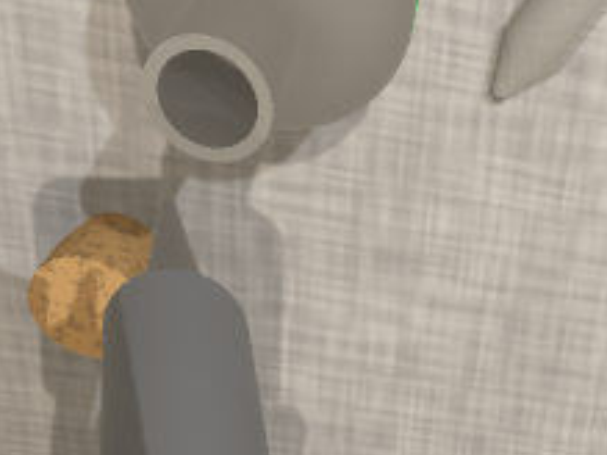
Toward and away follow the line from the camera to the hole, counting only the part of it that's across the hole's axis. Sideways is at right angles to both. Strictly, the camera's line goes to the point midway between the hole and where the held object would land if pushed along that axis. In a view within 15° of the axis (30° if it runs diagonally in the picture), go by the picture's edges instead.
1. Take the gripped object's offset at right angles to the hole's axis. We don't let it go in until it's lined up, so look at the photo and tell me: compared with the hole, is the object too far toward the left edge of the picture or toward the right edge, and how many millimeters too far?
Toward the right edge, 1.7 mm

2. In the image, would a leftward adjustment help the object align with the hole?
Yes

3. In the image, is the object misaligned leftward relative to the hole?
No

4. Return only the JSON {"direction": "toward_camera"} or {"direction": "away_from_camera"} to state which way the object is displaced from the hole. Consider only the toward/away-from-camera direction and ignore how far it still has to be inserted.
{"direction": "away_from_camera"}

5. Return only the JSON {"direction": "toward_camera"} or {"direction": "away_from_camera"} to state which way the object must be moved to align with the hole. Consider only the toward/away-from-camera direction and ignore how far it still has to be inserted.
{"direction": "toward_camera"}

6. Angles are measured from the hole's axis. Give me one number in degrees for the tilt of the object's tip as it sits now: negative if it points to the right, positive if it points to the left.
+9.8°

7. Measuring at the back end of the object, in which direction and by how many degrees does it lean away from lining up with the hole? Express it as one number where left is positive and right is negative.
-9.8°
